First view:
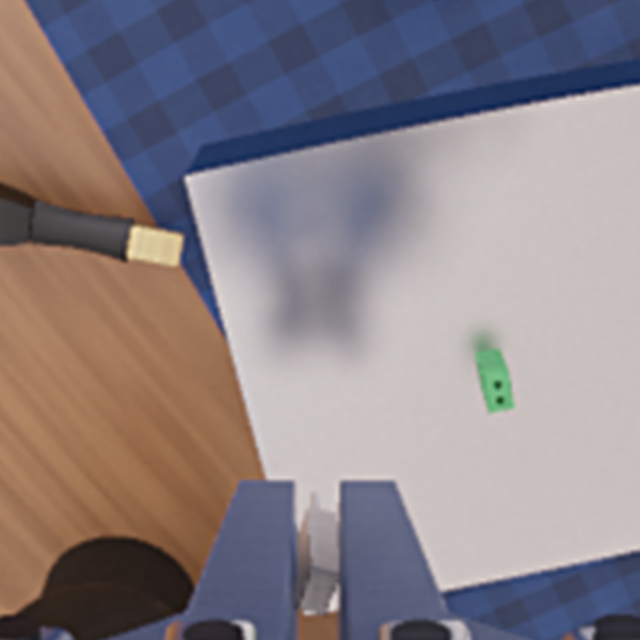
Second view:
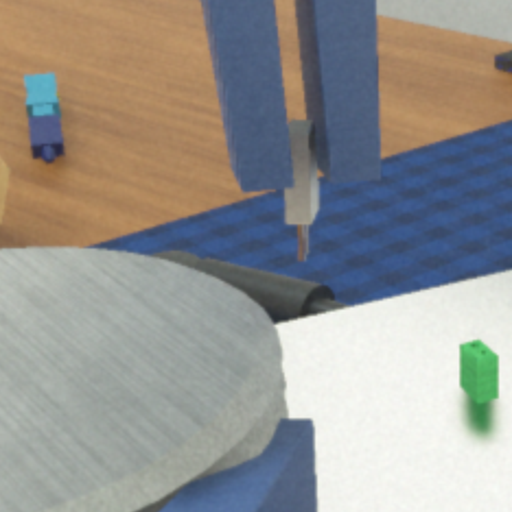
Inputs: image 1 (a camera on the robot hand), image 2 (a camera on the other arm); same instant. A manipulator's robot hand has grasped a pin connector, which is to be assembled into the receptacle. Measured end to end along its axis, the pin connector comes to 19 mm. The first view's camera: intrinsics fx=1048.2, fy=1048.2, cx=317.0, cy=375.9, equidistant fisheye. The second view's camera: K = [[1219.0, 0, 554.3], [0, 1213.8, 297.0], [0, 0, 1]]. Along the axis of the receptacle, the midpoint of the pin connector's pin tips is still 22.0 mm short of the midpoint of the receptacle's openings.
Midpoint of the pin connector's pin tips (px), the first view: (312, 503)
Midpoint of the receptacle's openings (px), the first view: (499, 392)
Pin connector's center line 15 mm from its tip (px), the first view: (317, 569)
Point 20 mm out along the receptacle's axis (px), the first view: (523, 459)
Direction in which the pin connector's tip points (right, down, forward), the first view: [-0.04, -0.40, 0.91]
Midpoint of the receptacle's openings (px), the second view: (478, 348)
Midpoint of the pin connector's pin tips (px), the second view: (304, 256)
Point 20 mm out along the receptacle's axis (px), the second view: (477, 235)
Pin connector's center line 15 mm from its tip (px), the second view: (300, 156)
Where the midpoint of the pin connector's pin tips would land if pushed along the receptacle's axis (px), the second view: (314, 388)
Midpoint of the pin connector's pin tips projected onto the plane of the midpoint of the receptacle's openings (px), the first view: (312, 424)

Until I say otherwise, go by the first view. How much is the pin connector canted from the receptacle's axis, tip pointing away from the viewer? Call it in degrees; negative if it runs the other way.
0

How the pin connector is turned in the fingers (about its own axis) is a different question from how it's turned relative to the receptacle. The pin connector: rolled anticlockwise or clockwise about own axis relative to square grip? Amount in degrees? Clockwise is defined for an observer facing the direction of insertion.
Can't tell exactly from this view: somewhere between 45° clockwise and 11° clockwise. A closer look or another angle would help.

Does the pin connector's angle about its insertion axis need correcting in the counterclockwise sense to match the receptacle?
Yes.

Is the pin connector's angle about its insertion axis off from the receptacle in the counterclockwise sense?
No.

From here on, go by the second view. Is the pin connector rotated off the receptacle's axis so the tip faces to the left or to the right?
Left
